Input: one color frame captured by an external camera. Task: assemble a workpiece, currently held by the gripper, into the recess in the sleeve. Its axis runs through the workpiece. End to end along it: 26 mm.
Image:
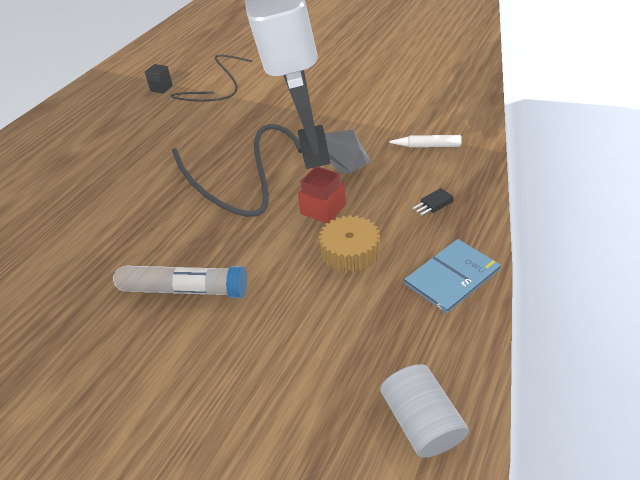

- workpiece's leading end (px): (316, 159)
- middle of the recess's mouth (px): (320, 177)
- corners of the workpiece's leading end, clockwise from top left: (303, 155), (326, 150), (330, 164), (306, 169)
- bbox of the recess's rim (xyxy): [301, 166, 339, 189]
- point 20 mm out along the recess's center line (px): (318, 158)
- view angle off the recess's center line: 52.9 degrees
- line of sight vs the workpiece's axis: 53.9 degrees
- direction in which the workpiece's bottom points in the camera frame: [0.17, 0.71, 0.69]
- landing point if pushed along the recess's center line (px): (318, 181)

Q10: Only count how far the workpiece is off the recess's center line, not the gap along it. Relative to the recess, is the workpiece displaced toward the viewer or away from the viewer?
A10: Toward the viewer

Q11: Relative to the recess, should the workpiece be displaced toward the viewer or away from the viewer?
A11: Away from the viewer

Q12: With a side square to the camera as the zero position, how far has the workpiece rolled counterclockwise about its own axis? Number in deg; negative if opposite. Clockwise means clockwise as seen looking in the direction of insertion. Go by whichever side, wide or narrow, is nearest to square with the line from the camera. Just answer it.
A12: 0.3
